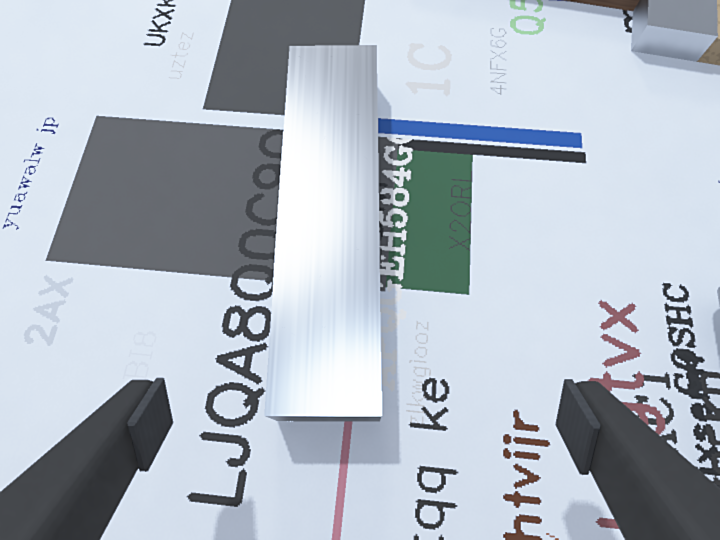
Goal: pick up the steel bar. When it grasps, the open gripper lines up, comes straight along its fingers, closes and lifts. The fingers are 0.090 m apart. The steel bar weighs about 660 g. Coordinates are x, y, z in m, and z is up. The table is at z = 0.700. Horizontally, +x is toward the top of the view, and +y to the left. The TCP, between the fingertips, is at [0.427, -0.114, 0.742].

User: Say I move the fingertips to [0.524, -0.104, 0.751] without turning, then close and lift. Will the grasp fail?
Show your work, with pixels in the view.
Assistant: Open fingertips: [170, 48] and [485, 45]
Their height above the table: 0.051 m
Way in: clear.
Between the pads: nothing. They close 0.036 m to the side of it.
Answer: Yes

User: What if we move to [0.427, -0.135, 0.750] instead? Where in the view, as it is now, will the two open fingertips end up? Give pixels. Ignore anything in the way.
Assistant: [253, 395] and [673, 397]
